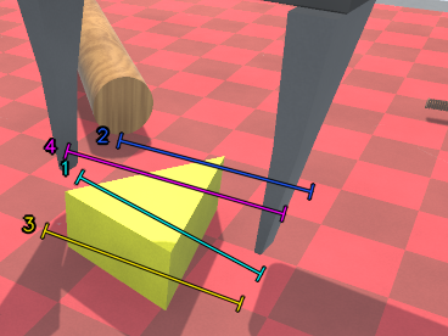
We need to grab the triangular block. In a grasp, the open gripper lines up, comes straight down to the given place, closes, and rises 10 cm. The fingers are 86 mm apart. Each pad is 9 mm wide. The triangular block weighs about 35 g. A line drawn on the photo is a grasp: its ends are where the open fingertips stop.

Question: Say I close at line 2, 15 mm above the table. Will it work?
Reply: No
